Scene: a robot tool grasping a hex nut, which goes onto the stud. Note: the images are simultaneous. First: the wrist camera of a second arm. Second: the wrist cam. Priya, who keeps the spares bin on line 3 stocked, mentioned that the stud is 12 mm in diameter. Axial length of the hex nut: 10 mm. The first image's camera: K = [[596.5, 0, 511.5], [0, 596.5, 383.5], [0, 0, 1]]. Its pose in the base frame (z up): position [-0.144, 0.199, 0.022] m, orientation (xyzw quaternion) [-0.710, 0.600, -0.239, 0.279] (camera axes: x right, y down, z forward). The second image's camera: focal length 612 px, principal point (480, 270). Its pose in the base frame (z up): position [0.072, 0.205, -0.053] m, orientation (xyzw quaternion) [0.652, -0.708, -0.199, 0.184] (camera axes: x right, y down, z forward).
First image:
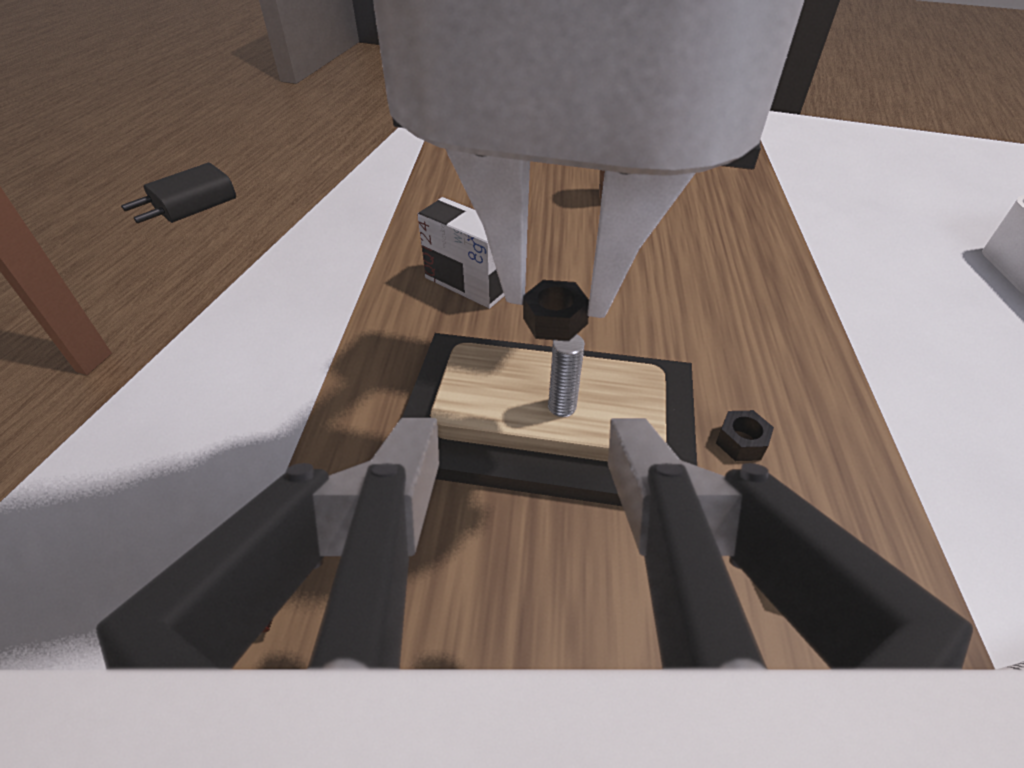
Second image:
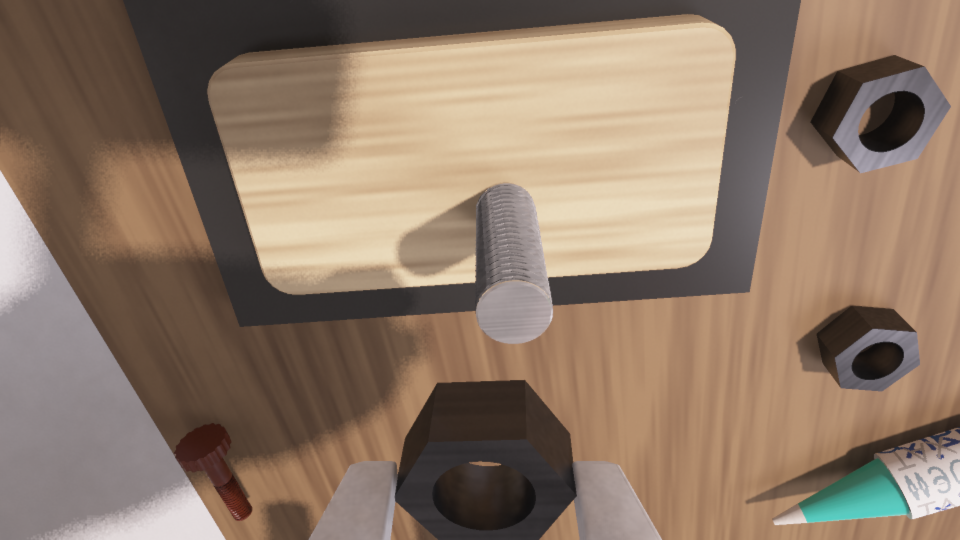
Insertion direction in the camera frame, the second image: [0.00, -0.52, 0.85]

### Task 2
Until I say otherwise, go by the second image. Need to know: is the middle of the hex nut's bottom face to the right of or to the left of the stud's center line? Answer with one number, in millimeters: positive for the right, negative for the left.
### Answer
-4.7
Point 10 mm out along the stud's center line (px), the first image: (570, 321)
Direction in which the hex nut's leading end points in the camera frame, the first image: [0.04, 0.69, 0.72]
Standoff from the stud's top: 15.8 mm
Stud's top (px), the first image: (568, 342)
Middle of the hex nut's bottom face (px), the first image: (555, 322)
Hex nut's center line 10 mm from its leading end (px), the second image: (483, 496)

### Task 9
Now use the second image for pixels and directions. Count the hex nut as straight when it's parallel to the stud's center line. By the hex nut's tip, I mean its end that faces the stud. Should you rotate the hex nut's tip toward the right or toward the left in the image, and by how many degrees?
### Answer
Toward the left, 2°

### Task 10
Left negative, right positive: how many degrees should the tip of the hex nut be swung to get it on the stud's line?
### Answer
-2°
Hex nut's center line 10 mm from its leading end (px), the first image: (555, 298)
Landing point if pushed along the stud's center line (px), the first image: (552, 355)

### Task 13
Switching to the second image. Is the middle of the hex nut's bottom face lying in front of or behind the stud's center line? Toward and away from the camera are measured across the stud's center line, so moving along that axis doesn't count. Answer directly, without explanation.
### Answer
Behind

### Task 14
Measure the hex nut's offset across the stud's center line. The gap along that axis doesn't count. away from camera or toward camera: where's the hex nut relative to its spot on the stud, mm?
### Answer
away from camera, 8.1 mm
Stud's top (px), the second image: (514, 314)
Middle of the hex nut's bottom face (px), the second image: (486, 434)
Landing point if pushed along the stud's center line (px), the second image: (485, 358)

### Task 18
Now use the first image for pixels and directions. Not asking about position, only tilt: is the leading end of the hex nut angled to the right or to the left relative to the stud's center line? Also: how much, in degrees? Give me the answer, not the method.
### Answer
Right, 2°
